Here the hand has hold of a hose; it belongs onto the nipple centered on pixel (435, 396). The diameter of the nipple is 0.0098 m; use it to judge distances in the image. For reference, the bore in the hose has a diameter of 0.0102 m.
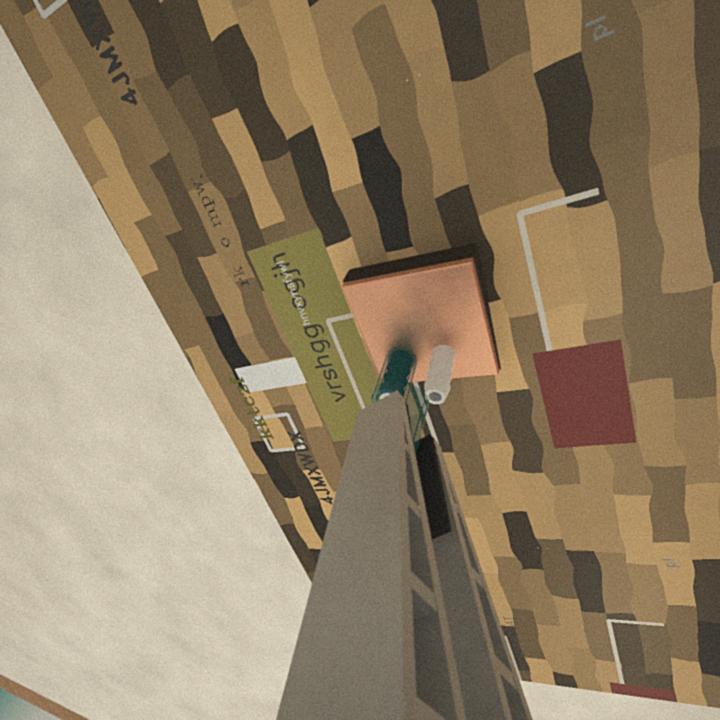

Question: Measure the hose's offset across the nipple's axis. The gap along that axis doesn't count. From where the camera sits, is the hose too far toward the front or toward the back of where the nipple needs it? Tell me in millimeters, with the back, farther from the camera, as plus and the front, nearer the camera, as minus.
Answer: -7.6 mm
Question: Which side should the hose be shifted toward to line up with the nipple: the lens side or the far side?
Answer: the far side
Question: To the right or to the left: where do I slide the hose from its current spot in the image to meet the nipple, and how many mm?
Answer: To the right, 8.6 mm
